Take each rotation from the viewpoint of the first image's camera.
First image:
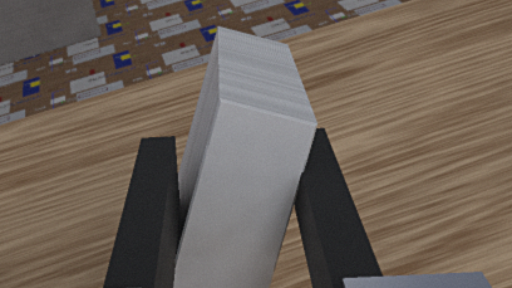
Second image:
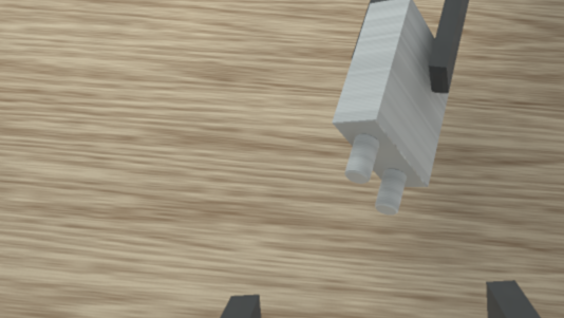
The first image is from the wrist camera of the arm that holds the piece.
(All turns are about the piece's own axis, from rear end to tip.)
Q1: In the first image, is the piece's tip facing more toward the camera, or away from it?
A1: Away
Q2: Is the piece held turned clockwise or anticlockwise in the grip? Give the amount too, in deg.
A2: Clockwise, 18°
